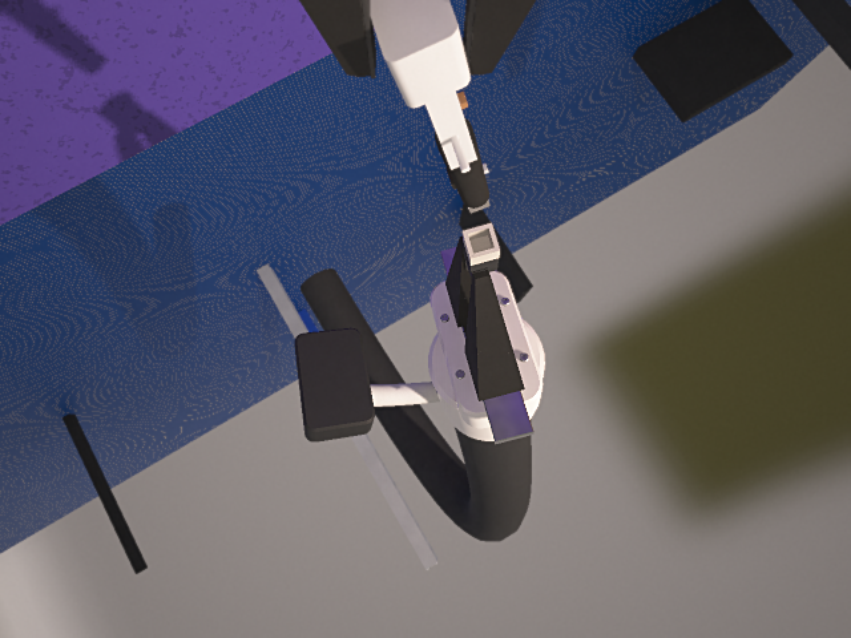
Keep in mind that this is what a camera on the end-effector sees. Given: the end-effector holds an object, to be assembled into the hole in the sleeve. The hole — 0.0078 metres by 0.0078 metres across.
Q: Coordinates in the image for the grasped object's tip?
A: (477, 201)
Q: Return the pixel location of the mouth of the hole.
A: (481, 240)
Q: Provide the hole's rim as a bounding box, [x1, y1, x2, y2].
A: [467, 227, 494, 253]
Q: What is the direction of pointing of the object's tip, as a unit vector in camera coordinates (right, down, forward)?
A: [0.25, 0.15, 0.96]
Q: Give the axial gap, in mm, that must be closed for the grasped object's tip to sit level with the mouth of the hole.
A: 15 mm
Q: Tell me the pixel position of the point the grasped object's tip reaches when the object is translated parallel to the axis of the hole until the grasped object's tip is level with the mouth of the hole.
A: (476, 219)
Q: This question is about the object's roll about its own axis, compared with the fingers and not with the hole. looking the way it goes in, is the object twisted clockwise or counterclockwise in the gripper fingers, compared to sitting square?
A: counterclockwise
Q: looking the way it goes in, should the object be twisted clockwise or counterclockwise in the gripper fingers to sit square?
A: clockwise
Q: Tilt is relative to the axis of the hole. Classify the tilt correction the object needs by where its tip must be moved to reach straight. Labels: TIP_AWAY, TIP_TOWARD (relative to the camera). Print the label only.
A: TIP_TOWARD
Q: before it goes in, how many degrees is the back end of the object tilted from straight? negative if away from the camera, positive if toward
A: +3°
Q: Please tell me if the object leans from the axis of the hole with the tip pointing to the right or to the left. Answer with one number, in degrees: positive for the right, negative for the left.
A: 8
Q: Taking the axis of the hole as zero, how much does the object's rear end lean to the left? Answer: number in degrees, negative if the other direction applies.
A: 8
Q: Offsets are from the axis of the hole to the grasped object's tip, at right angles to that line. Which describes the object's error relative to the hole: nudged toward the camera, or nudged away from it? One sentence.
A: It's nudged away from the camera.
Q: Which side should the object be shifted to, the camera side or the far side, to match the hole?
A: The camera side, 8 mm.
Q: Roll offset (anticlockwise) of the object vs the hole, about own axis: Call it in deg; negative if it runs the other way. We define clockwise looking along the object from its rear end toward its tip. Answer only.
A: 2
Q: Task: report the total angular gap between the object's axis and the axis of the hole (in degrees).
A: 9°
